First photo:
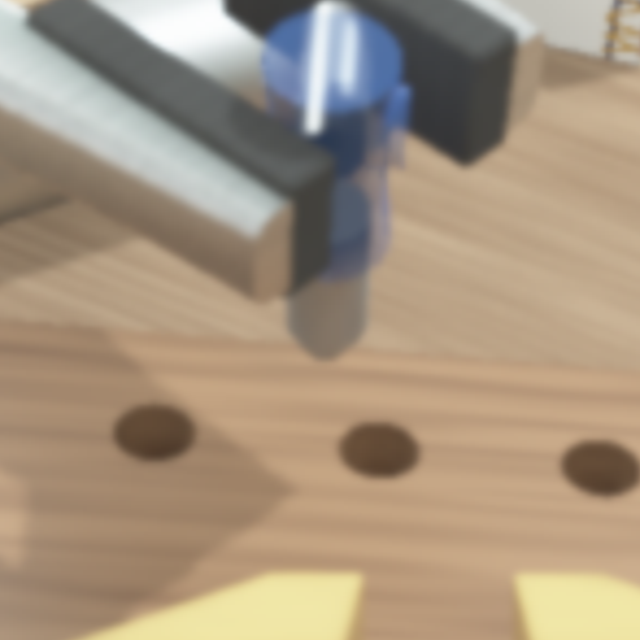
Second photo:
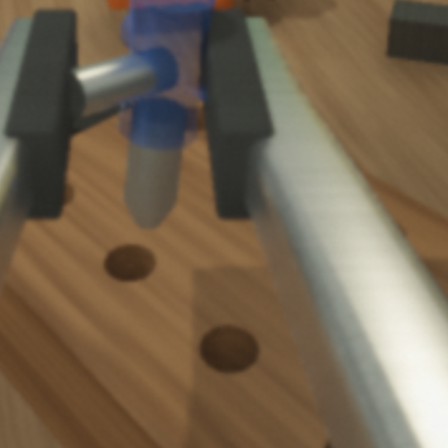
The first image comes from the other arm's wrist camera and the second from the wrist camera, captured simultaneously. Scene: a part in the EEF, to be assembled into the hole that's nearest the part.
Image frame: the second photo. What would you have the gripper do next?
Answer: Tilt the part's top 8 degrees to the left and 5 degrees toward the viewer, pivoting on its bottom. Move the part 3.0 mm to the left and 5.1 mm away from the viewer. Then push it straight in.
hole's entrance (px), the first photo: (379, 450)
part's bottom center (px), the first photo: (325, 346)
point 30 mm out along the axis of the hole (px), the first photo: (400, 204)
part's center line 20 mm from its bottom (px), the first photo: (328, 198)
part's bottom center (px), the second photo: (147, 221)
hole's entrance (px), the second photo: (130, 262)
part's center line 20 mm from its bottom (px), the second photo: (160, 100)
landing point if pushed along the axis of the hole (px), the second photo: (151, 285)
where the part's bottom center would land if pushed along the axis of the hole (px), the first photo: (320, 441)
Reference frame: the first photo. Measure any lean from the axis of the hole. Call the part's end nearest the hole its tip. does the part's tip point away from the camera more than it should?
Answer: yes
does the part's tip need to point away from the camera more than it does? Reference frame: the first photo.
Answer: no
